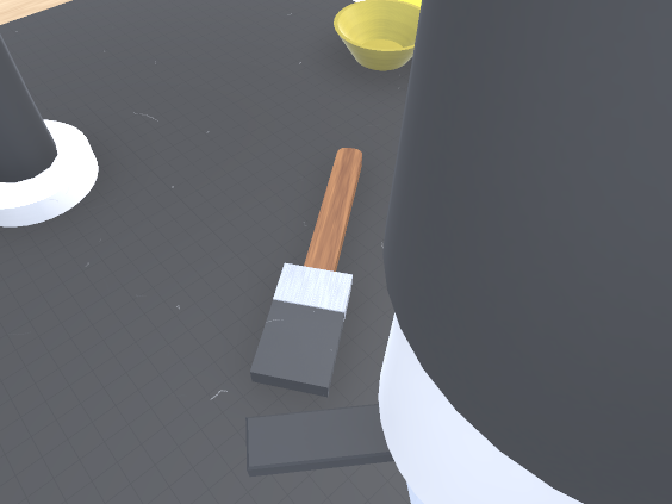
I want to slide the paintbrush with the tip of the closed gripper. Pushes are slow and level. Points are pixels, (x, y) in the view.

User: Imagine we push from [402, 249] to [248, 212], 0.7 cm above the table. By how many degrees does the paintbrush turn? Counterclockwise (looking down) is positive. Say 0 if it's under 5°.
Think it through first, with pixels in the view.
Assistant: In the view, it goes mostly left.
The center of mass is at [319, 270].
The push's line passes above the center of mass.
Pushing left, above the center of mass, turns it counterclockwise.
Answer: 44
